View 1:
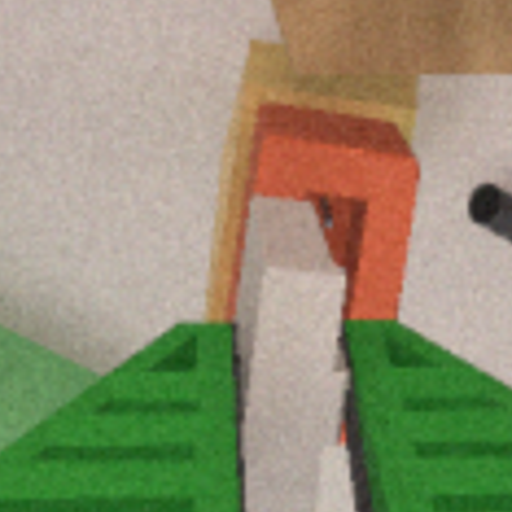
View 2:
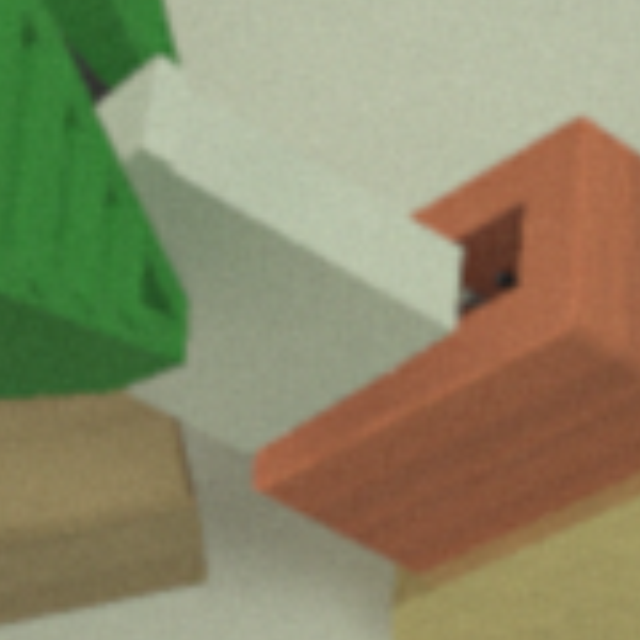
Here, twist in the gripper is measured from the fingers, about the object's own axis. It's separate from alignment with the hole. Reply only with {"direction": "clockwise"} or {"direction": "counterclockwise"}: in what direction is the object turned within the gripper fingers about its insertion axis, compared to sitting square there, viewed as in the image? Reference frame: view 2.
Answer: {"direction": "clockwise"}

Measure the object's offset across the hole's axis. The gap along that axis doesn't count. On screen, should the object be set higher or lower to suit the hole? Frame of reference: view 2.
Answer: higher

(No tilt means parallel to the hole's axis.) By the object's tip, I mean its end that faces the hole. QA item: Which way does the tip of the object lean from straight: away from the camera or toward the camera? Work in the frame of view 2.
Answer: The tip leans 2° toward the camera.

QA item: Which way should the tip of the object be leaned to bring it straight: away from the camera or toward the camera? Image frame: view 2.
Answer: The tip should be leaned 2° away from the camera.

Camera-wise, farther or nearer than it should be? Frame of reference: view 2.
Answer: Nearer

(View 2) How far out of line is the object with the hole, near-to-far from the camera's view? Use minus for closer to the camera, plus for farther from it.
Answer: -3.2 mm

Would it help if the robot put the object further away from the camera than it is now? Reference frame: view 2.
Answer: Yes
